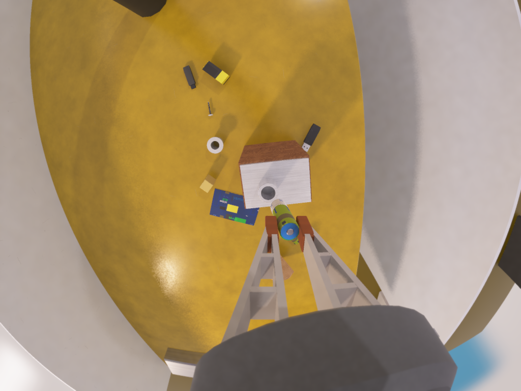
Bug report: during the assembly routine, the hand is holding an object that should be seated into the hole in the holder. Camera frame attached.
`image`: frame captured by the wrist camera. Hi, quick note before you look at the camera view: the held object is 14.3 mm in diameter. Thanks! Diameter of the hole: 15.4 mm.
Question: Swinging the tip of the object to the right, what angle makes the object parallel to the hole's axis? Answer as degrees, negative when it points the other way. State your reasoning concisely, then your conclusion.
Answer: Tip at [278, 206]
50 mm back along its center line: [289, 231]
If it were straight, that would be at [283, 232]
The difference has a component of 6.9 px to the right
At about 1.45 px/mm, that's 6.9 / 1.45 = 4.8 mm
Its tail end leans asin(4.8 / 50) = 6° that way, so its tip points to the left
Answer: 6
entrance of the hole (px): [268, 193]
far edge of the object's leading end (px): [279, 213]
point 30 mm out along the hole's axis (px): [269, 202]
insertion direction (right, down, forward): [0.01, -0.31, 0.95]
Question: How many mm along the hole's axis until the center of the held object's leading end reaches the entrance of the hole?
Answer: Can't tell exactly at this size: roughly 25 to 50 mm. A closer look would help.
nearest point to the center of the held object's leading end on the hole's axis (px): [269, 207]
